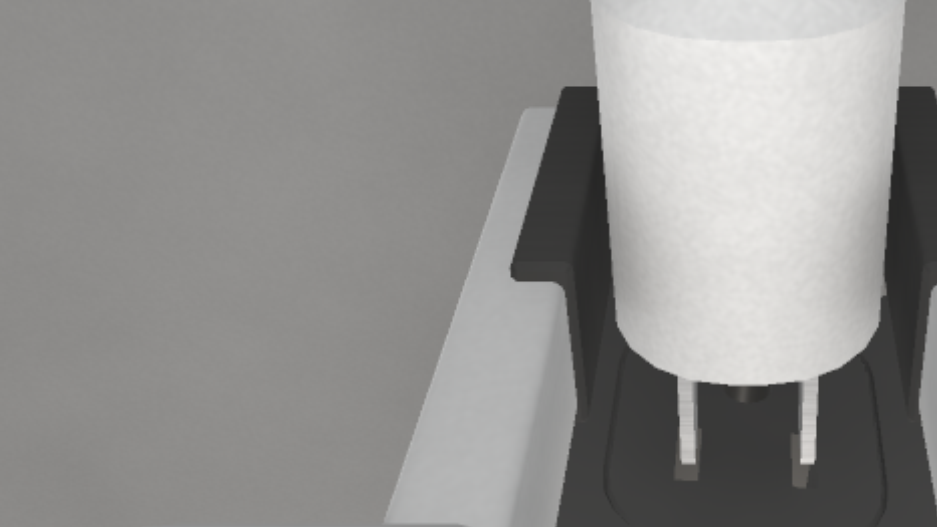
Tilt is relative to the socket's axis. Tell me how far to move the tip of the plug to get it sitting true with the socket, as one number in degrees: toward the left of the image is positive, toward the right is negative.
4.8°
